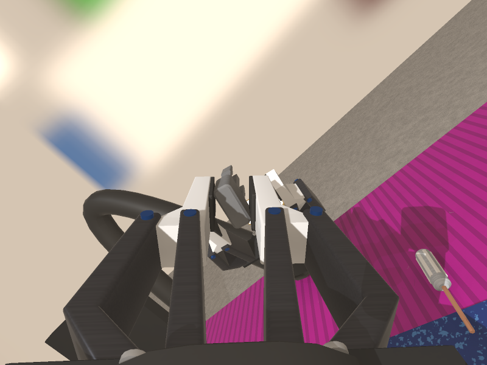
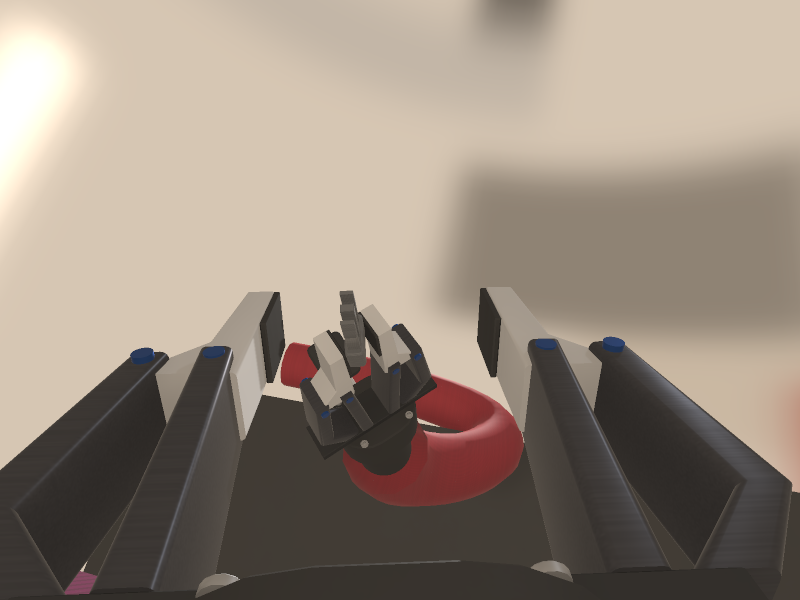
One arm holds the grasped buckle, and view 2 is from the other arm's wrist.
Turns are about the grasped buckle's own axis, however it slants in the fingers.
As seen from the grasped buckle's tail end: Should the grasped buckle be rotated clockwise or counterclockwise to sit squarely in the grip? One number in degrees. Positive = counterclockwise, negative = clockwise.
-29

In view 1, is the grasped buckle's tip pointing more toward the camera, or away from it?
away

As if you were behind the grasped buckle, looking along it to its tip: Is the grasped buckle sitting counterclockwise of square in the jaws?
yes

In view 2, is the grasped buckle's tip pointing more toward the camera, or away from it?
toward

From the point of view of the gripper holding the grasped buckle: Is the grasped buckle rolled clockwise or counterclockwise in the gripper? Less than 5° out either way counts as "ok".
counterclockwise
